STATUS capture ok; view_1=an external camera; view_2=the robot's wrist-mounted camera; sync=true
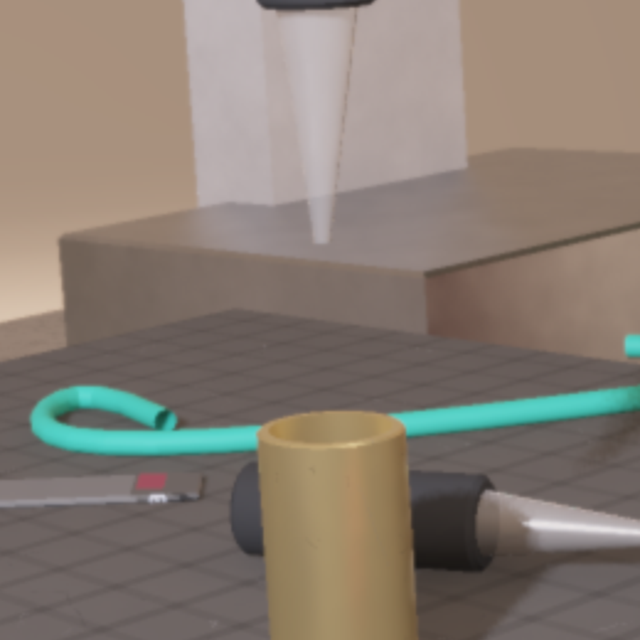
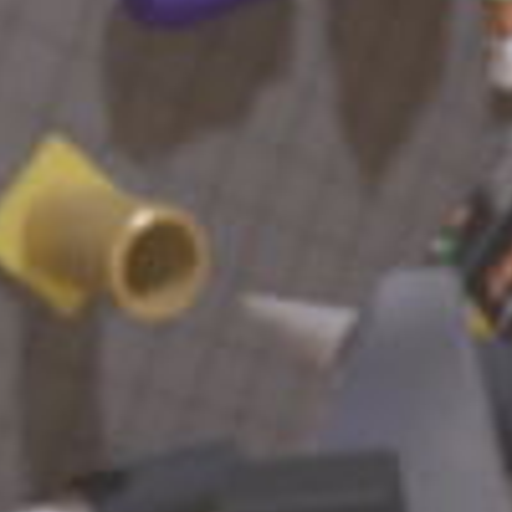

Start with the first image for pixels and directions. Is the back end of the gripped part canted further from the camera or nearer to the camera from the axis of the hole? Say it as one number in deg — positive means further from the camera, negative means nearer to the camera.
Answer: -1
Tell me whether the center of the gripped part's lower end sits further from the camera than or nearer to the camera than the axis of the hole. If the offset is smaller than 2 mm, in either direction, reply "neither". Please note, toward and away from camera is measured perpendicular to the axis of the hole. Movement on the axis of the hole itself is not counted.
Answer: neither
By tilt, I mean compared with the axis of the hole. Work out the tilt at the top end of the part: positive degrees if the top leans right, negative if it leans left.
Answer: +2°
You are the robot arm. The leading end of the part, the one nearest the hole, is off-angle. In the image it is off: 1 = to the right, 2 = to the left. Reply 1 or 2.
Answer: 2
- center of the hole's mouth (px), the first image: (330, 427)
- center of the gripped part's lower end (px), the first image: (322, 242)
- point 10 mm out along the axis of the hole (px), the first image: (326, 361)
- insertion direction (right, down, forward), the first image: [0.09, 0.98, 0.16]
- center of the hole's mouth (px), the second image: (161, 265)
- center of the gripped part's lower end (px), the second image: (246, 302)
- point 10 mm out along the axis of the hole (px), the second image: (190, 276)
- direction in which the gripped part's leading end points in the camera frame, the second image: [-0.64, -0.22, 0.74]
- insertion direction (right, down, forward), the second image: [-0.67, -0.21, 0.71]
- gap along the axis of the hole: 27.8 mm
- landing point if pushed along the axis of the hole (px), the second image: (160, 270)
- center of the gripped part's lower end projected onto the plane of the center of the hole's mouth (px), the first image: (333, 426)
